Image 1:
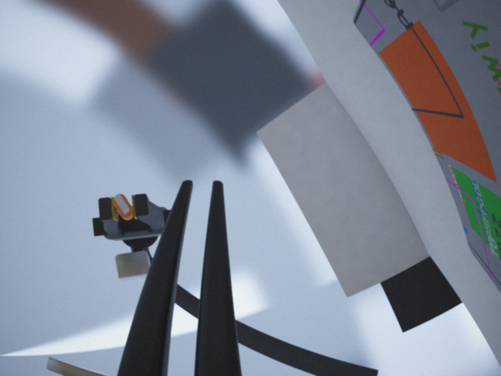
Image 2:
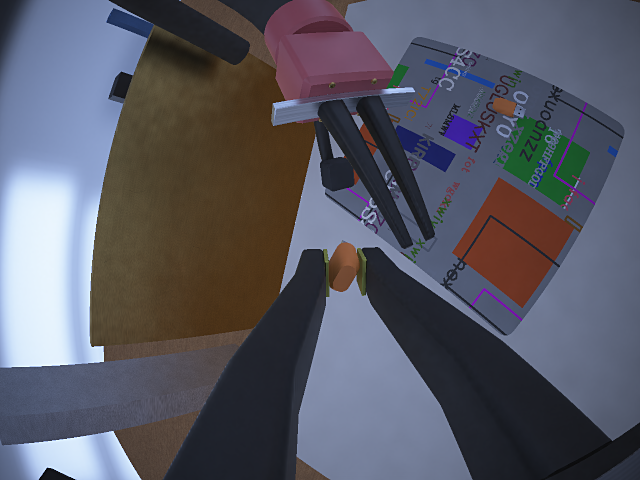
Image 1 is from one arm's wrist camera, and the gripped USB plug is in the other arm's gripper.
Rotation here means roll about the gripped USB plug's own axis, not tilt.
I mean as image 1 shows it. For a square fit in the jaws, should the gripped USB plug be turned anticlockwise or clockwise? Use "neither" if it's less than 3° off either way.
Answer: clockwise
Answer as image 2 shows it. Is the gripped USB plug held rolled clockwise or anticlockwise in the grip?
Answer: clockwise
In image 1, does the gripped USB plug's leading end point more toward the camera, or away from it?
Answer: toward
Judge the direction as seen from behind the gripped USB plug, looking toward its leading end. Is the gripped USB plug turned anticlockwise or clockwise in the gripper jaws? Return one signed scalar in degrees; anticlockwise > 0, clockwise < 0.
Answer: -29
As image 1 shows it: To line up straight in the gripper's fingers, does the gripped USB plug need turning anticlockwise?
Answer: no
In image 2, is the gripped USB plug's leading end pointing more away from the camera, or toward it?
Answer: away
